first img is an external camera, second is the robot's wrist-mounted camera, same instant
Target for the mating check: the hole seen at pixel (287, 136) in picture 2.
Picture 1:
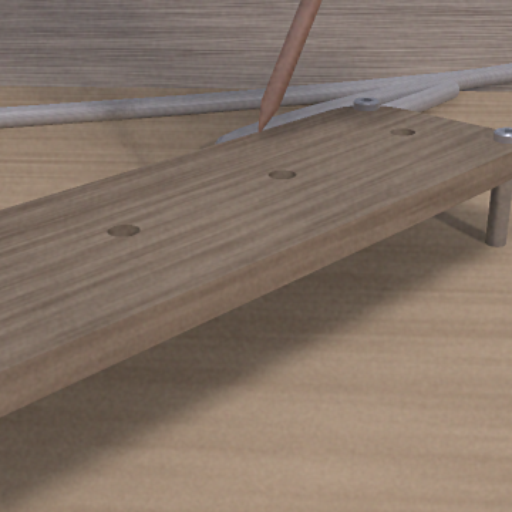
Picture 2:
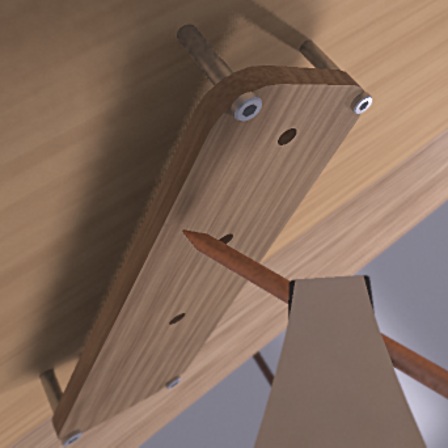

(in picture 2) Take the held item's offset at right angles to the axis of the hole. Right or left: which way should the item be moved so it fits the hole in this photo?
right
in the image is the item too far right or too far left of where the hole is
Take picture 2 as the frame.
too far left
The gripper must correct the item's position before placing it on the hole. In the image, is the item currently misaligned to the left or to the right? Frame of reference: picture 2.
To the left
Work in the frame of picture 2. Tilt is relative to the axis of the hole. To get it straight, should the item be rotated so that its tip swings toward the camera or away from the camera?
Toward the camera
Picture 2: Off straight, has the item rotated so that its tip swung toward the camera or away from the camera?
Away from the camera
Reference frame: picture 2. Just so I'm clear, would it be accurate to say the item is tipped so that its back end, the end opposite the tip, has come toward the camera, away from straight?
Yes
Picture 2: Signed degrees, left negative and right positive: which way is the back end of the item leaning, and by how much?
+23°
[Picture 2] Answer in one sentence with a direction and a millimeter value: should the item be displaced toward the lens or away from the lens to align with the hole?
It should be displaced 5.2 mm toward the lens.
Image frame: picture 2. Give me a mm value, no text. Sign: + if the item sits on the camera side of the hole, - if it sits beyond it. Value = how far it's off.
-5.2
